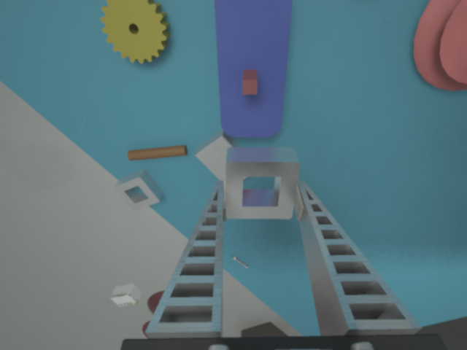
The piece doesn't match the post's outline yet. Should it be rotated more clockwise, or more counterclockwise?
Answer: It should be rotated more counterclockwise.
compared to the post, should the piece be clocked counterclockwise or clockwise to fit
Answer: counterclockwise
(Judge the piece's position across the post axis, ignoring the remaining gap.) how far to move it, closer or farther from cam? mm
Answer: closer, 27.3 mm
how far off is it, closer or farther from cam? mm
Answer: farther, 27.3 mm
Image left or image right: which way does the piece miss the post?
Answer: Image right
